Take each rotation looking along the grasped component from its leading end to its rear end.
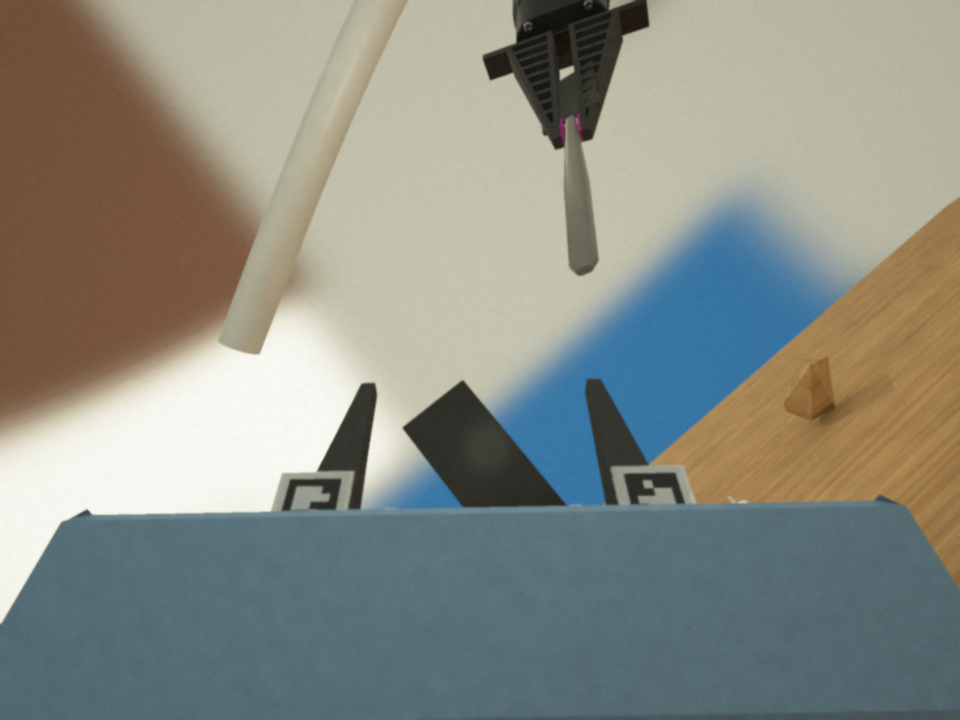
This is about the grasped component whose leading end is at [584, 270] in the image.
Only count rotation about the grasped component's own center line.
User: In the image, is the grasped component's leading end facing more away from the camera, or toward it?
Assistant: Toward

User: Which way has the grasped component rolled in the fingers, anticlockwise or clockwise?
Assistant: Anticlockwise

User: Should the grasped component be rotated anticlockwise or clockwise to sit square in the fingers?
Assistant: Clockwise
